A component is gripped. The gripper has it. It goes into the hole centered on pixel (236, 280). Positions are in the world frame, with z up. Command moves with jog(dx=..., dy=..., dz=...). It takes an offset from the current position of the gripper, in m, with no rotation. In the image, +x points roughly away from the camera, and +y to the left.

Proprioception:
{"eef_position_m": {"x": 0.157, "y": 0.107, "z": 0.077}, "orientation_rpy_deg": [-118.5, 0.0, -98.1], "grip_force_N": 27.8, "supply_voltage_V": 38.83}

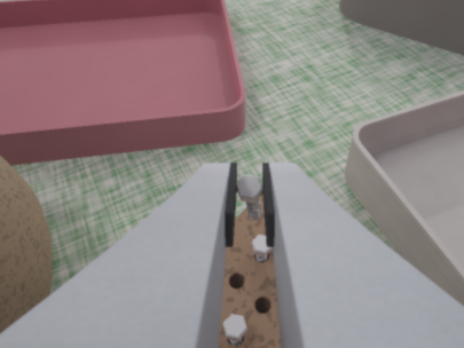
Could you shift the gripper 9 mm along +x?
jog(dx=0.009, dy=0.000, dz=0.000)
